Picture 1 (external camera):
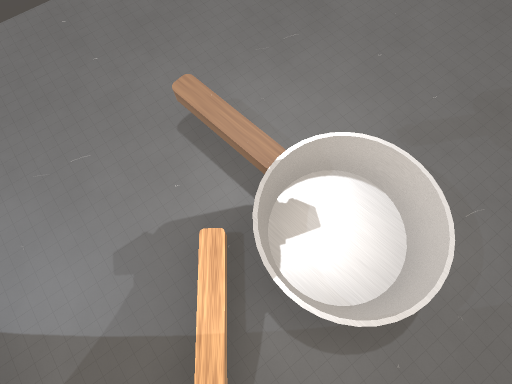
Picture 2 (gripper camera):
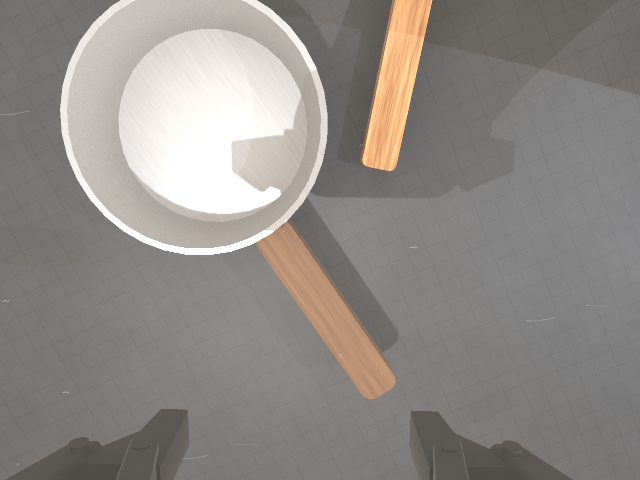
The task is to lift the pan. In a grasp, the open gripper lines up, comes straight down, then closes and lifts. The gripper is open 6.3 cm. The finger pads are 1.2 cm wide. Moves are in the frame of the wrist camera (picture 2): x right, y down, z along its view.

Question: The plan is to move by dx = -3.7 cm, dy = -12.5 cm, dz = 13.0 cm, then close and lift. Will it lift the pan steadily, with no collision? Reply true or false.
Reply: false

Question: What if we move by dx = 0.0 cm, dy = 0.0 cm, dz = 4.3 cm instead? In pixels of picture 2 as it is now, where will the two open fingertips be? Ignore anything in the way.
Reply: (219, 383) and (388, 385)

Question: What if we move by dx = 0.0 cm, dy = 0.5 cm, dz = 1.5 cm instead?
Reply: (201, 425) and (401, 426)

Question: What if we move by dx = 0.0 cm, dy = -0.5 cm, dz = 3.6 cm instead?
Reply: (215, 375) and (391, 376)

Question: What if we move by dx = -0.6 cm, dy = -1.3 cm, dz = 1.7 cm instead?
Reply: (185, 367) and (382, 369)

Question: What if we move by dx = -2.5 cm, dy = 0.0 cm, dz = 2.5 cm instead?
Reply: (134, 399) and (321, 400)

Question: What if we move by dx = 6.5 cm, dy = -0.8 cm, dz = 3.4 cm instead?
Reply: (398, 369) and (576, 370)

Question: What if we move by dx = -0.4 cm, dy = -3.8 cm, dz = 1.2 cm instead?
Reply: (185, 289) and (389, 291)
